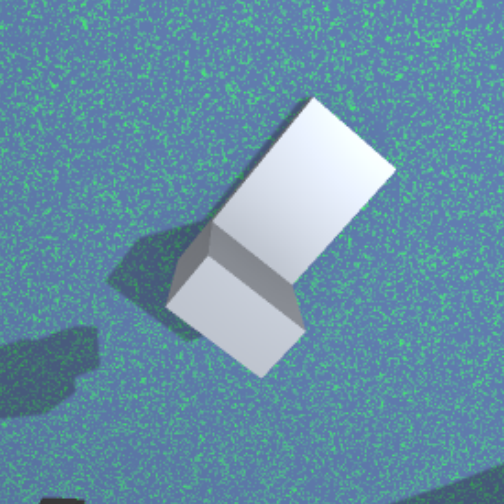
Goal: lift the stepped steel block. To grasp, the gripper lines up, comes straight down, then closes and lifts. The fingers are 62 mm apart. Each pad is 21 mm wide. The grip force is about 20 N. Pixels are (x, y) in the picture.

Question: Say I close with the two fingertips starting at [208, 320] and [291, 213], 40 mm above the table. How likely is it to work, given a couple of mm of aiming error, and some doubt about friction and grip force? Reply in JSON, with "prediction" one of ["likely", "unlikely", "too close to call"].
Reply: {"prediction": "likely"}
